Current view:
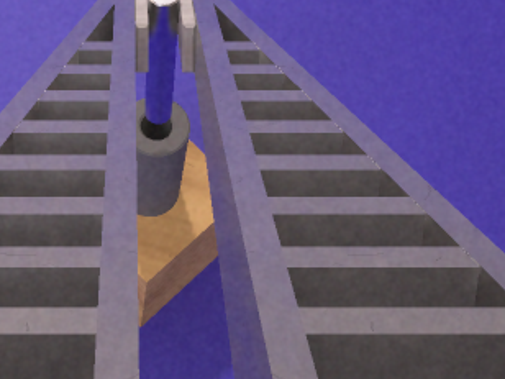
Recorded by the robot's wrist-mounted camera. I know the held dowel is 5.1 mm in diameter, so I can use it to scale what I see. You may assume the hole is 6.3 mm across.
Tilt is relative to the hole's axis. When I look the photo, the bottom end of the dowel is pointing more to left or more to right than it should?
right
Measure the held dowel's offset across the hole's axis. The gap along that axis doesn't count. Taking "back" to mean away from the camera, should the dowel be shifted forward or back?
back
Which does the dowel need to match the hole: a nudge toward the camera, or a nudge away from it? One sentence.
It needs a nudge away from the camera.
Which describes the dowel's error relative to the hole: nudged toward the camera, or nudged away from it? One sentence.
It's nudged toward the camera.
